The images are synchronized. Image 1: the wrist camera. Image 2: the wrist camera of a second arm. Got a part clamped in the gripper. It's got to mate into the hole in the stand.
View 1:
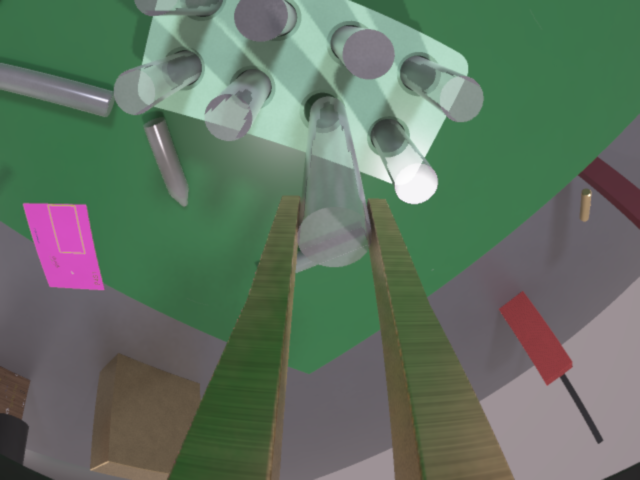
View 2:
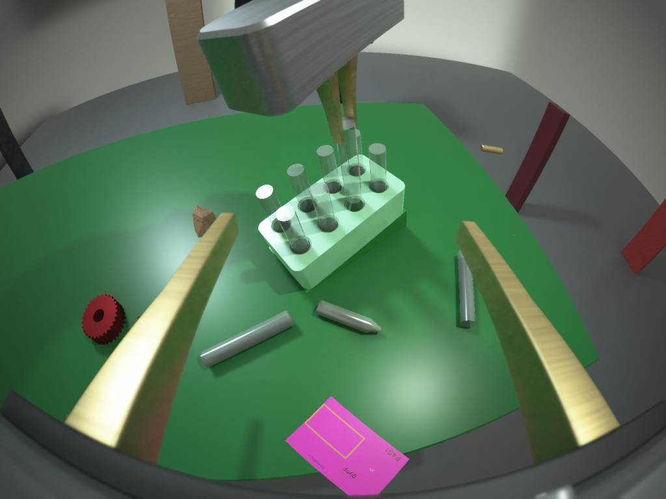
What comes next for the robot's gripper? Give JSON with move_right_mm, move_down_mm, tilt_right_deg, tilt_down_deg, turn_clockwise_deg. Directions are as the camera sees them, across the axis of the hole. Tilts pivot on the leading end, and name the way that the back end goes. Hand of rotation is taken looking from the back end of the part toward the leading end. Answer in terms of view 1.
{"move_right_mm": -2.2, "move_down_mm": 1.0, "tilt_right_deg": 2, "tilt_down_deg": -2, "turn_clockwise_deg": 0}
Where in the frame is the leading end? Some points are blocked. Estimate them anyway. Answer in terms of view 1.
(328, 113)
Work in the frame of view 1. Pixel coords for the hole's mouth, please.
(322, 111)
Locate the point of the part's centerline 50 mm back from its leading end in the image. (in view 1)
(330, 160)
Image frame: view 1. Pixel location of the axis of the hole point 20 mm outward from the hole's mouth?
(324, 124)
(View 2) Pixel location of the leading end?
(354, 197)
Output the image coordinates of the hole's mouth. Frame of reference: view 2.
(354, 203)
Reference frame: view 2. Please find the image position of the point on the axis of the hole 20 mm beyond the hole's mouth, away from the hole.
(352, 190)
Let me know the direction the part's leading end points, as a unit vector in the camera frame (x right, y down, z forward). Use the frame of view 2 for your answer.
[0.14, 0.46, 0.88]
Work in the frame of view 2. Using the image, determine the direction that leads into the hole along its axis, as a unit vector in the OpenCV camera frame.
[0.15, 0.49, 0.86]
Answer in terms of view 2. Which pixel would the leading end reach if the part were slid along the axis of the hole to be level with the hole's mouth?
(354, 201)
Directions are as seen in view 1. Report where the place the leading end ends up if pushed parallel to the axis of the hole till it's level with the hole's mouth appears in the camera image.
(327, 109)
